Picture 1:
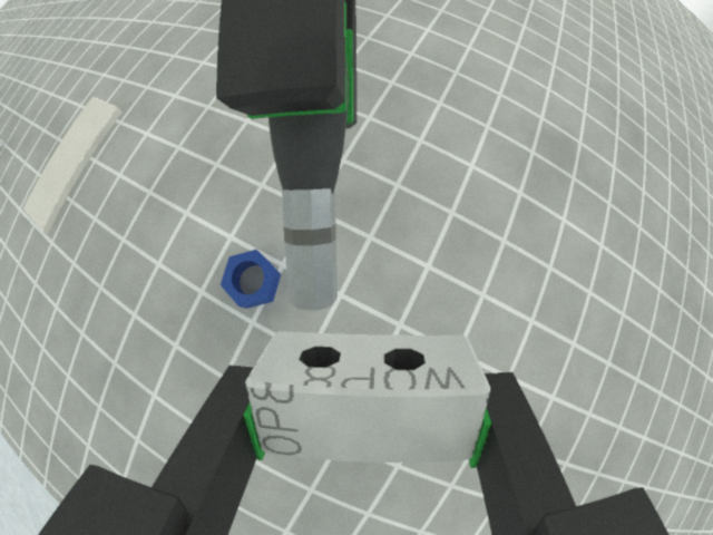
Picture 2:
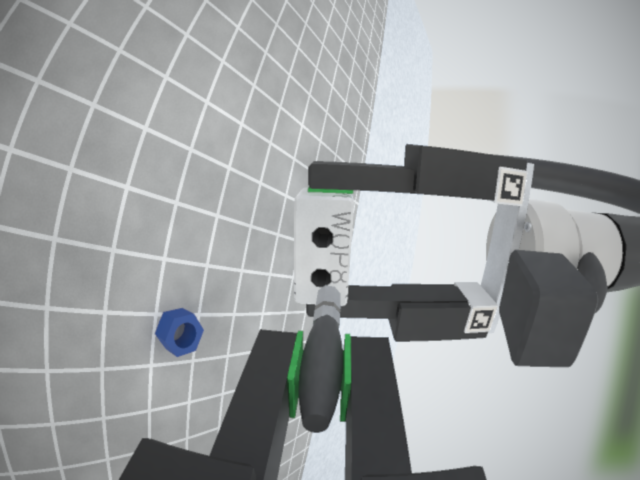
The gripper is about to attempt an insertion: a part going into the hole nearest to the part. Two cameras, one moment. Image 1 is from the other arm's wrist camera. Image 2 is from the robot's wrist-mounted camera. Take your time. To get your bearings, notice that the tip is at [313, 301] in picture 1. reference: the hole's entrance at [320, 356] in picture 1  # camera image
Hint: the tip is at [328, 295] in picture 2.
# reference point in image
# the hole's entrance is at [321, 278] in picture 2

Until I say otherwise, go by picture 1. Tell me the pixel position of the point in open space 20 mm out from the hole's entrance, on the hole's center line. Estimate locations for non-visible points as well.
[315, 272]

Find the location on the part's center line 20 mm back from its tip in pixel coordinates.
[308, 198]

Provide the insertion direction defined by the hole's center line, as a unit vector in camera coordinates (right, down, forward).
[0.01, 0.96, 0.29]

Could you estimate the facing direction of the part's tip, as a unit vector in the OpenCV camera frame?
[0.01, 0.96, 0.29]

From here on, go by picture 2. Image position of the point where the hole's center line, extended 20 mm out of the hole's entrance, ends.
[317, 301]

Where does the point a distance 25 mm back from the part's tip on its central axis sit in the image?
[325, 332]

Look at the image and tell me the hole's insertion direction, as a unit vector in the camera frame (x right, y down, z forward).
[0.07, -0.33, 0.94]

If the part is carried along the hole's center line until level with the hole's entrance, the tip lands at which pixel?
[330, 278]

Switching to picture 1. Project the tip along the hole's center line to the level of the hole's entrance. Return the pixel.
[317, 366]

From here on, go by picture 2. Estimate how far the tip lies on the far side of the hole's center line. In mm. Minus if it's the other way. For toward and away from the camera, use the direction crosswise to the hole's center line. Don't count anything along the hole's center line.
-0.5
